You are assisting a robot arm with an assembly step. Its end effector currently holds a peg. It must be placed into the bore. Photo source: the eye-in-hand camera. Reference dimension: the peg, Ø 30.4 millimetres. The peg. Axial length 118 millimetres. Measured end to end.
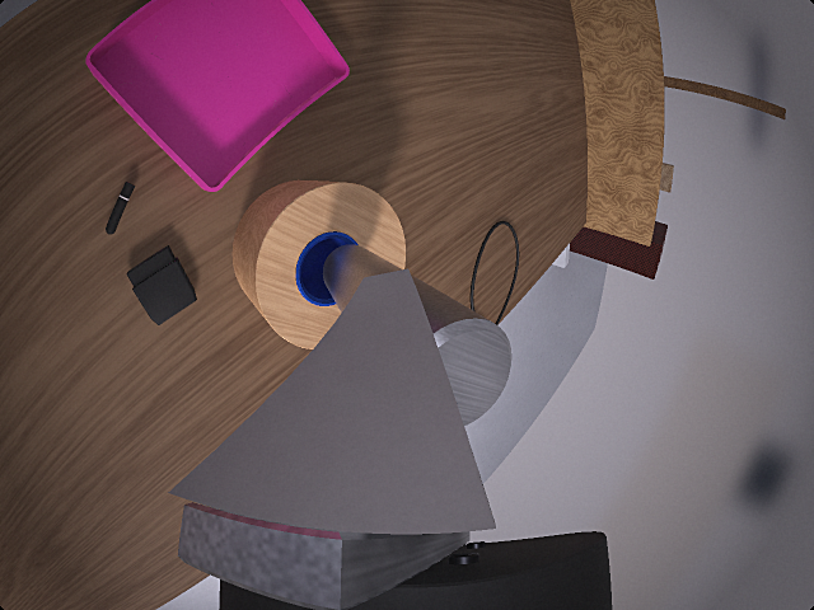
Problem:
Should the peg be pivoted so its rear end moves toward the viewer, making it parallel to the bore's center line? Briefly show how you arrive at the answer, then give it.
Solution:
Tip at (349, 270)
50 mm back along its center line: (375, 296)
If it were straight, that would be at (409, 301)
The difference has a component of 27.6 px toward the viewer
At about 1.65 px/mm, that's 27.6 / 1.65 = 16.7 mm
Its rear end leans asin(16.7 / 50) = 20° that way, so its tip points away from the viewer
So: No
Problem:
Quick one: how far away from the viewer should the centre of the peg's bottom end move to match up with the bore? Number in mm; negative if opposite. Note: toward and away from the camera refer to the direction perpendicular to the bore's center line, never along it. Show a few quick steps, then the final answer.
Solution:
Tip at (349, 270), bore at (331, 270)
Gap along the axis ≈ 6.1 mm
Pushed straight in, it lands at (343, 268)
Its miss has a component of 9.5 px away from the viewer
Scale that way ≈ 1.46 px/mm
Offset = 9.5 / 1.46 = 6.5 mm
So: -6.5
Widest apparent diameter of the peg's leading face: 47 px
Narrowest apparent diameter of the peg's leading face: 45 px
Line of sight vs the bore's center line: 33°
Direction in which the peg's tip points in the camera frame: [-0.38, -0.31, 0.87]
